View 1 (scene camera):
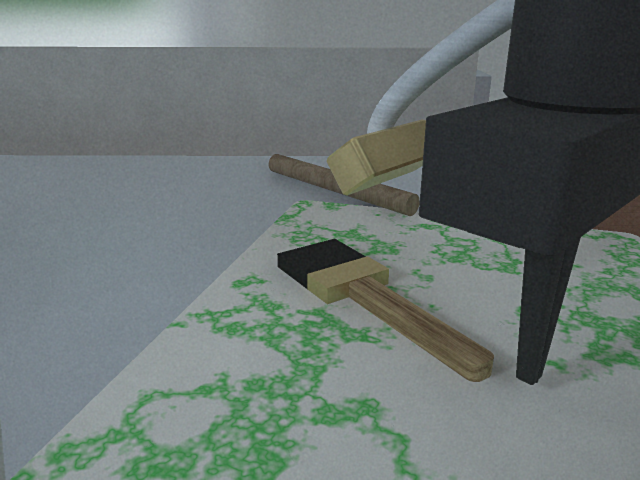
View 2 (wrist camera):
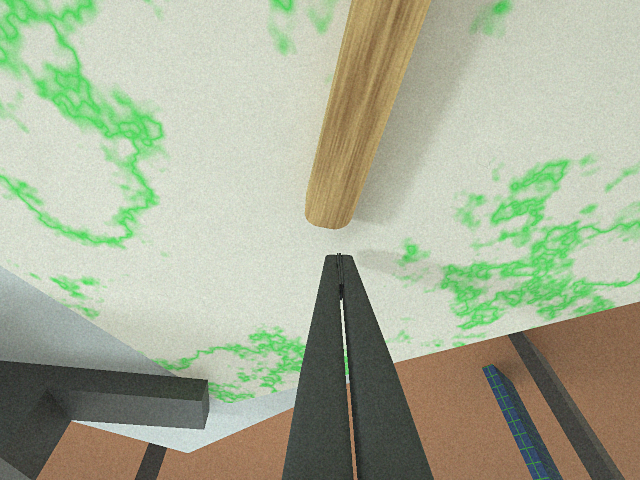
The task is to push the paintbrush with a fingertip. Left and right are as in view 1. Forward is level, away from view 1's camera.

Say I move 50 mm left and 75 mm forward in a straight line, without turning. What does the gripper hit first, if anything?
The paintbrush
